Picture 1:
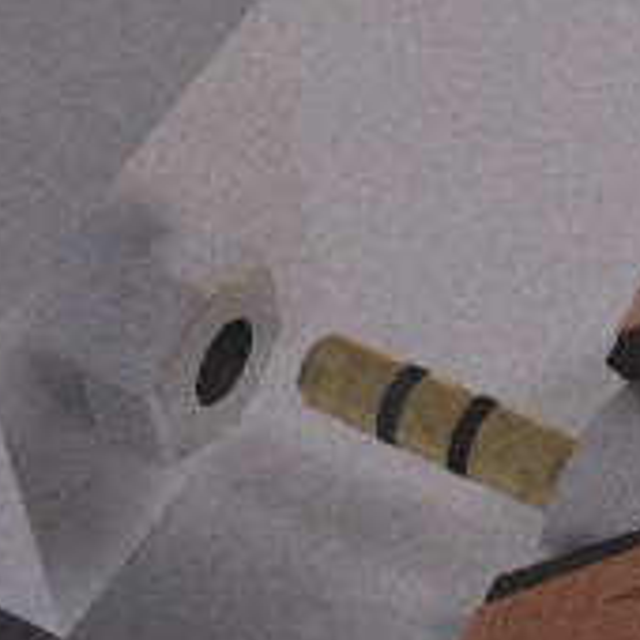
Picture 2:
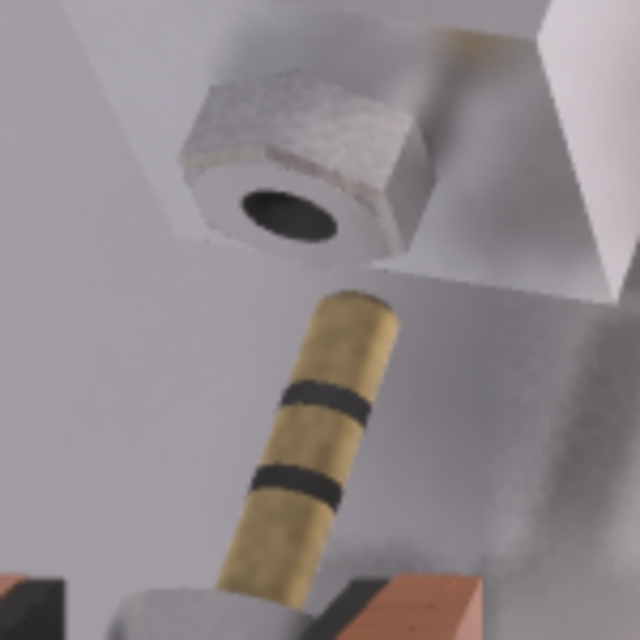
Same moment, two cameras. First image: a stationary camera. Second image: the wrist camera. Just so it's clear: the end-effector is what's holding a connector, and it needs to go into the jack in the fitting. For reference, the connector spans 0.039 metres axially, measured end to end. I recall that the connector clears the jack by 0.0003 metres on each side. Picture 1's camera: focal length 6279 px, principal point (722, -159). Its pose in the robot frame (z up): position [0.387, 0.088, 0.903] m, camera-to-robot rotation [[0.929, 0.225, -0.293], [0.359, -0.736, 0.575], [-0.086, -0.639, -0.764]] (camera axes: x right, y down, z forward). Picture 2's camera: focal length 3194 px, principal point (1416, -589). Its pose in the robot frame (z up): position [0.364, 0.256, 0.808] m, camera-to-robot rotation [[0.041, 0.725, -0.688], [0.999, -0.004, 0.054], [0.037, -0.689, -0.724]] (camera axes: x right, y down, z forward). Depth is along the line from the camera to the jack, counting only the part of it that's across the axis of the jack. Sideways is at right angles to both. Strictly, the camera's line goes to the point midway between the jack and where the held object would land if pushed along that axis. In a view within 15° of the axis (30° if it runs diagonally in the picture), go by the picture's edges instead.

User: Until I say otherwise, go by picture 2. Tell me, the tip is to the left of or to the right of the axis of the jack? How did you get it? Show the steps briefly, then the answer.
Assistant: Tip at (361, 304), jack at (289, 215)
Gap along the axis ≈ 2.0 mm
Pushed straight in, it lands at (378, 262)
Its miss has a component of 100.4 px to the right
Scale that way ≈ 24.61 px/mm
Offset = 100.4 / 24.61 = 4.1 mm
So: Right

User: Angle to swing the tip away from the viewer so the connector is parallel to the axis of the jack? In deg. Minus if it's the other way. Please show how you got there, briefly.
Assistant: If it were straight, the connector would be seen about 66° from end-on
It's seen about 67° from end-on
Its tail end leans 67 - 66 = 1° away from the viewer, so its tip points toward the viewer
So: 1

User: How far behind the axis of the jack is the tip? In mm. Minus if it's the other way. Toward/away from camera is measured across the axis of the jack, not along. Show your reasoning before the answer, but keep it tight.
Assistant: Picture 2: tip at (361, 304), jack at (289, 215)
Picture 1: tip at (313, 364), jack at (223, 361)
Let g be the gap along the axis, d the offset away from picture 2's camera, and s the offset to the right in picture 2
s ≈ 4.1 mm
In picture 2 it looks 2.4 mm out along the axis: 0.91 g + 0.42 d - 0.01 s = 2.4
In picture 1 it looks -1.5 mm across the axis (down is positive): 0.76 d - 0.65 s = -1.5
Solving: g = 2.0 mm, d = 1.5 mm
So: 1.5
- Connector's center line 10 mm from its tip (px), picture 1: (514, 454)
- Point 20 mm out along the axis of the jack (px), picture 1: (622, 552)
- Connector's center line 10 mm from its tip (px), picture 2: (279, 539)
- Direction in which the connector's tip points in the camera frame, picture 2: [0.10, -0.74, 0.66]
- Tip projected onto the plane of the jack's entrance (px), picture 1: (275, 347)

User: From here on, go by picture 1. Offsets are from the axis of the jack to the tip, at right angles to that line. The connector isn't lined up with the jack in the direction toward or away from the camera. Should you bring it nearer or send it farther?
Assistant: Nearer

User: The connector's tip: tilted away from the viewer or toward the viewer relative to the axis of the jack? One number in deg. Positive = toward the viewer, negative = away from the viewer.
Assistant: 3

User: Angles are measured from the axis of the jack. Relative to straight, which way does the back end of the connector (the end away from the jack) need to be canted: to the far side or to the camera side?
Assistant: Camera side
